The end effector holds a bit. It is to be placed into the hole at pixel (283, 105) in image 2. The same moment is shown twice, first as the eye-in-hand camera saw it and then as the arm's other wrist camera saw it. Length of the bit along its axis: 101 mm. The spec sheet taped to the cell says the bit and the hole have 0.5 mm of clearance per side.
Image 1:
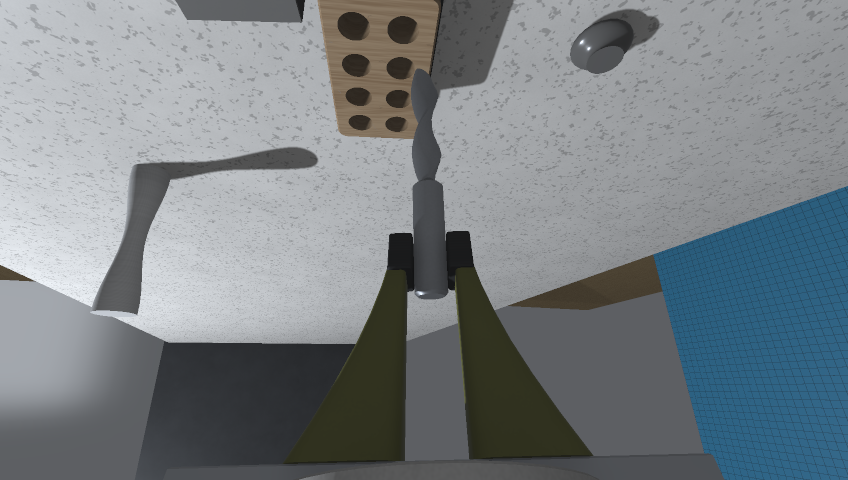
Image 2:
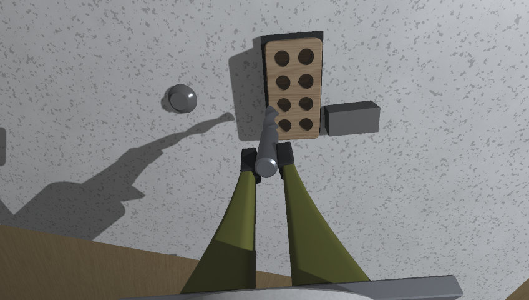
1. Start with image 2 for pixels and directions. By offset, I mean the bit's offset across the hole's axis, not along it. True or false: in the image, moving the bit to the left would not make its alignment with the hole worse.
False
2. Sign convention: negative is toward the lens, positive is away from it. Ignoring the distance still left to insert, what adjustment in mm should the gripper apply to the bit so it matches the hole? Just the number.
-3
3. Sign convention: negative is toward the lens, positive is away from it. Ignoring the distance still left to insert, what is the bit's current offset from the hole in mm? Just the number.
3
